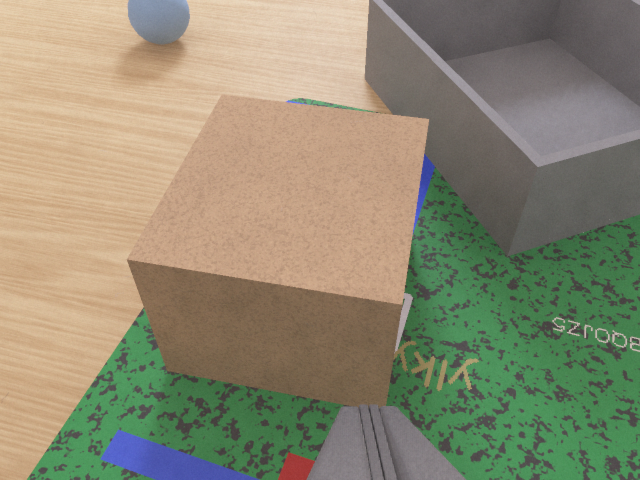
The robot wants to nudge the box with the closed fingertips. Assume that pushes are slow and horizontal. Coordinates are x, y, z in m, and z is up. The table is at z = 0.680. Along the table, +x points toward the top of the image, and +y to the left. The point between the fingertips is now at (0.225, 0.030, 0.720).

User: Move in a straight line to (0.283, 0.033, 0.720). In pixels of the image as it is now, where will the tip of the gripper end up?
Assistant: (344, 232)

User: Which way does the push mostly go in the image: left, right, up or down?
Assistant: up

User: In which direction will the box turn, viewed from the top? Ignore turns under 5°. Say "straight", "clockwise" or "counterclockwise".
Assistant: counterclockwise
